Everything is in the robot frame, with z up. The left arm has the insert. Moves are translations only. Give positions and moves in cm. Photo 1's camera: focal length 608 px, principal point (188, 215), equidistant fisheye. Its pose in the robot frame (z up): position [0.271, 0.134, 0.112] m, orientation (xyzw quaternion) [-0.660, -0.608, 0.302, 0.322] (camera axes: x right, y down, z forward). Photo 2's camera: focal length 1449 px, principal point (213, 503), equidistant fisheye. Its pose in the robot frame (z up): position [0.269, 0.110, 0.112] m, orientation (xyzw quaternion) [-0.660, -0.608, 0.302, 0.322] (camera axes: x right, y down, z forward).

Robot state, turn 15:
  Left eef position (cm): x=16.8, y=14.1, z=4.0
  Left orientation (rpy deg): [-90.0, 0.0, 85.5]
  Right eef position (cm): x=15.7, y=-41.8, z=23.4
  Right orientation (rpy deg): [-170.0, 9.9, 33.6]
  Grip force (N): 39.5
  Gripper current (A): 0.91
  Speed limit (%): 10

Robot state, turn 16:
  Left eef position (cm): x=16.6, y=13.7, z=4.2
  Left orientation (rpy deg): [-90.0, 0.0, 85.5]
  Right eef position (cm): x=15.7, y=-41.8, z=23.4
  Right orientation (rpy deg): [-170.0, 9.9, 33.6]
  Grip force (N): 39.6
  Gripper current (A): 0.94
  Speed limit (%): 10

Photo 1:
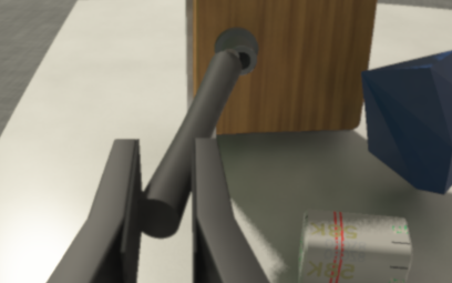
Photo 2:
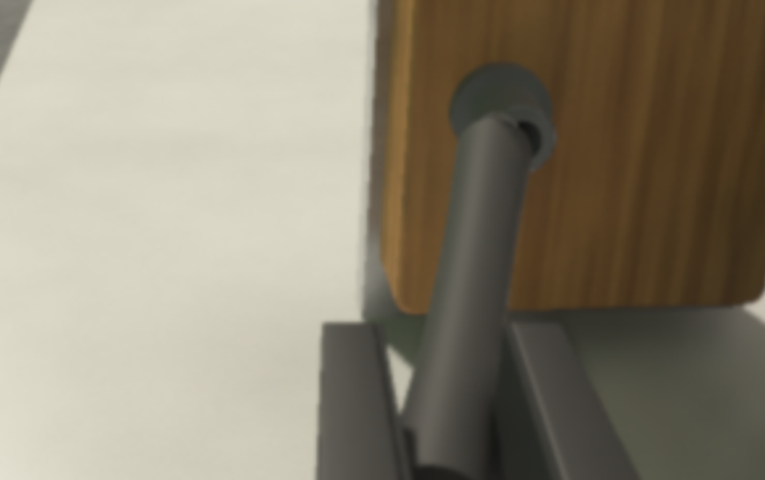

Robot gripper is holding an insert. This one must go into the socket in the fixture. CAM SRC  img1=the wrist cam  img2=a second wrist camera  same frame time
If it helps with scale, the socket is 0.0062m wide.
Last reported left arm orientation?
[-90.0, 0.0, 85.5]
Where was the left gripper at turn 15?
x=16.8, y=14.1, z=4.0
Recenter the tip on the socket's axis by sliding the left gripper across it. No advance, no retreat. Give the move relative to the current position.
x=0.0, y=0.4, z=-0.2
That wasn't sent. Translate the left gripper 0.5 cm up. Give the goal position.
x=16.6, y=13.7, z=4.7
